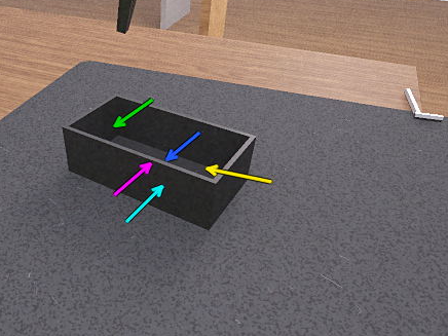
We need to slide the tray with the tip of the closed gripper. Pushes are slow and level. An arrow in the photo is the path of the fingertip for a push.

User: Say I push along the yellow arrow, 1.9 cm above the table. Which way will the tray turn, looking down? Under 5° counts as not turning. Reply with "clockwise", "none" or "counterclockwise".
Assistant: none
